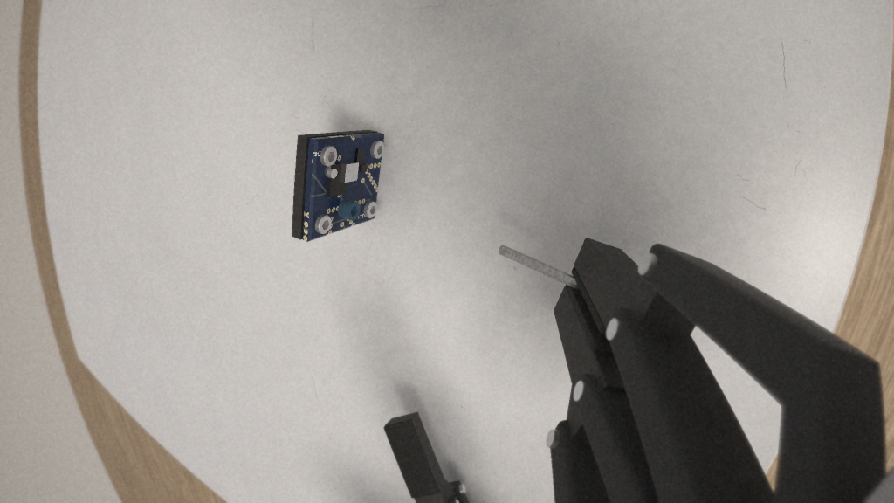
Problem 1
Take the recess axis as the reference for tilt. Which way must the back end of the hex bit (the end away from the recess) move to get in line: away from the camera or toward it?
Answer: Toward it

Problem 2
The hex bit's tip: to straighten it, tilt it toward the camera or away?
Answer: Away, by 5.8°.

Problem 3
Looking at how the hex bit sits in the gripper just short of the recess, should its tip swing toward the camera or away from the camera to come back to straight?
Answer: Its tip should swing 5.8° away from the camera.

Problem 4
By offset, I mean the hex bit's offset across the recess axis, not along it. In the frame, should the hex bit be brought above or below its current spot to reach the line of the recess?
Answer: Below

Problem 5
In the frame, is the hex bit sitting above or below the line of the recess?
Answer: Above

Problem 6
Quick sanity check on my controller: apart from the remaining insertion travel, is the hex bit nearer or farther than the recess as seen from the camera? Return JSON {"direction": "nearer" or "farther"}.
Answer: {"direction": "nearer"}

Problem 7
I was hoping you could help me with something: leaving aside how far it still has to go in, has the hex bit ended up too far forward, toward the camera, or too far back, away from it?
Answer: forward

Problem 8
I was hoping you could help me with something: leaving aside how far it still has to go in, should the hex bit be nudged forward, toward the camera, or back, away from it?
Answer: back

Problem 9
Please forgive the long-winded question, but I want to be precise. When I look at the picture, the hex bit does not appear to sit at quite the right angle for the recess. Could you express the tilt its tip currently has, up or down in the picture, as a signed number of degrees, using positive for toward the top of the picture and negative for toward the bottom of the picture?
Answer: +6.2°
